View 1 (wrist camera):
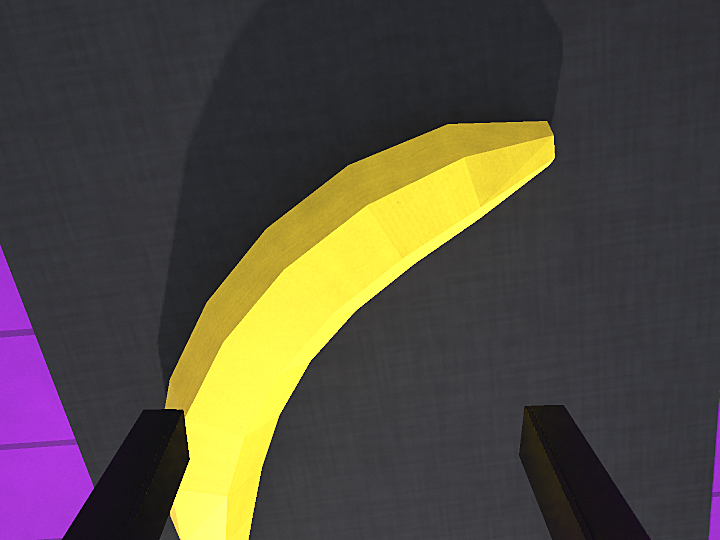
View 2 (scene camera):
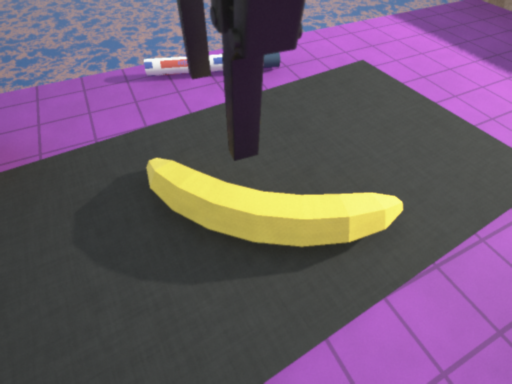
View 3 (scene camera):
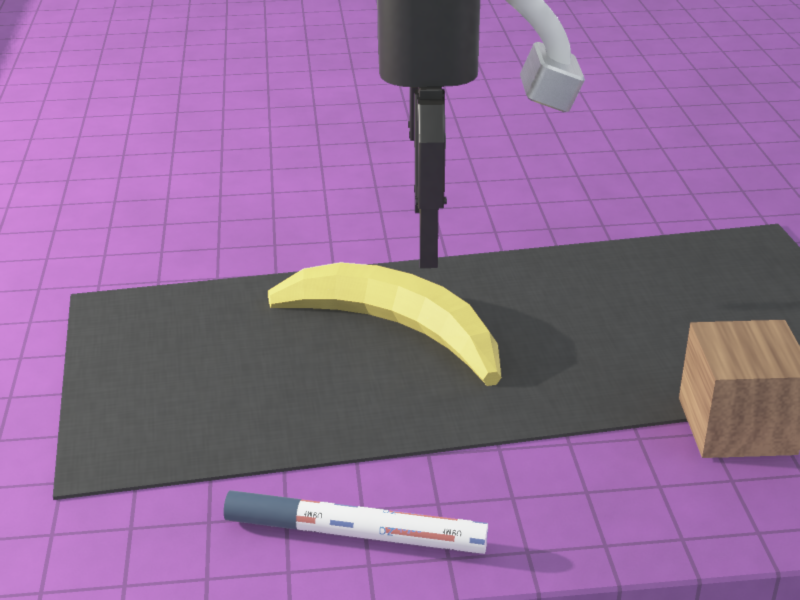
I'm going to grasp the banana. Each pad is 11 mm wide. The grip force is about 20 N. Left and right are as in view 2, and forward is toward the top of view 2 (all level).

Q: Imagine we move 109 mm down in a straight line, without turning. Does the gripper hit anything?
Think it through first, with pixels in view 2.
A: Path of the gripper's tip: [218, 108] to [230, 230]
Height above the table: 77 mm to -32 mm
After 49 mm, a finger hits the banana at [251, 212].
Answer: Yes.
